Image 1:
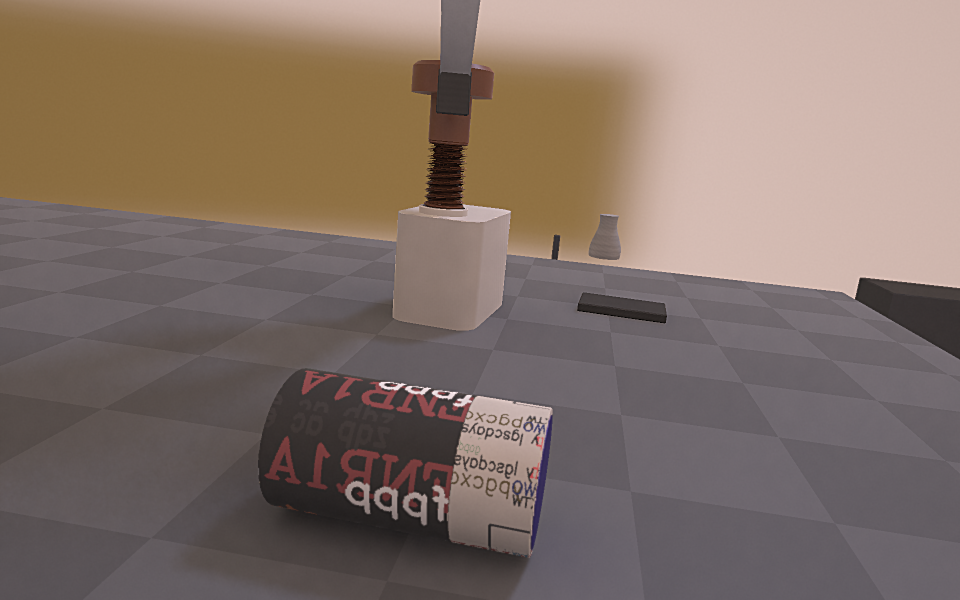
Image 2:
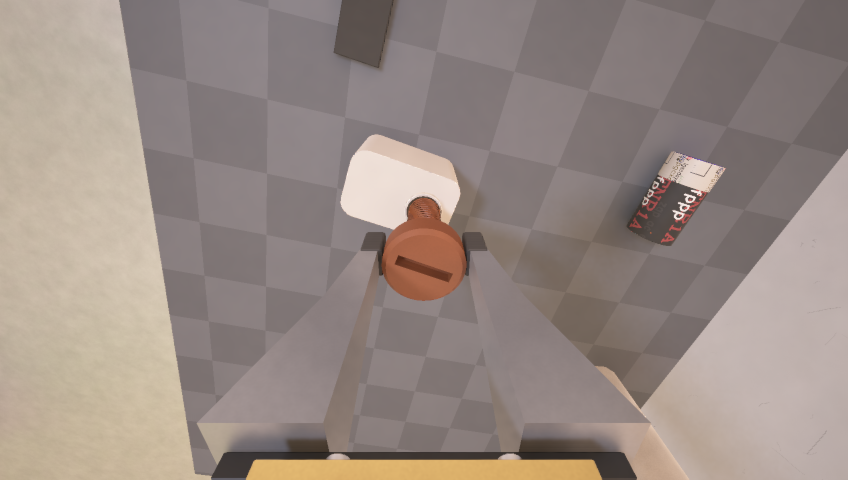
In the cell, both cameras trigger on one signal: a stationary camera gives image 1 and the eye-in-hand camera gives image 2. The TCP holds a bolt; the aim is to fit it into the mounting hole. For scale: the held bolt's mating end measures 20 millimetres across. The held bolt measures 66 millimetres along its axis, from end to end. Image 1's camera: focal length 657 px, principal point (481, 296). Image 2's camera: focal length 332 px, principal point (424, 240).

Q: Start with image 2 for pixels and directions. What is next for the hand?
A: It's lined up and straight, so slide it straight in.
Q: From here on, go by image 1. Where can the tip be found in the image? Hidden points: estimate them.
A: (443, 206)
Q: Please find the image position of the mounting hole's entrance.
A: (443, 206)
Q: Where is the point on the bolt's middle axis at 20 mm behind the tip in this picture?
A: (446, 164)
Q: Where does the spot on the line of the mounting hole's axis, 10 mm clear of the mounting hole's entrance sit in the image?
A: (445, 186)
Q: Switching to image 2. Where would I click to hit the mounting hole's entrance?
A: (423, 212)
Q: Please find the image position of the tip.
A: (424, 212)
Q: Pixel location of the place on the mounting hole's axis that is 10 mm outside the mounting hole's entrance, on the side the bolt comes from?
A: (423, 218)
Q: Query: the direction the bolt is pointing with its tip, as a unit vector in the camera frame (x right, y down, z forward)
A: [0.00, -0.46, 0.89]
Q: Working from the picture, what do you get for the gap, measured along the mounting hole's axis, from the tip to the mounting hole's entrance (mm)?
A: 0.2
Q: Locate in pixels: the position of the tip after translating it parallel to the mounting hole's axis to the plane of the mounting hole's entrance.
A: (424, 212)
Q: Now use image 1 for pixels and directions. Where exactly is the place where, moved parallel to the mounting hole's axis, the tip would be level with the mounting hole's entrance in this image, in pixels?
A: (443, 206)
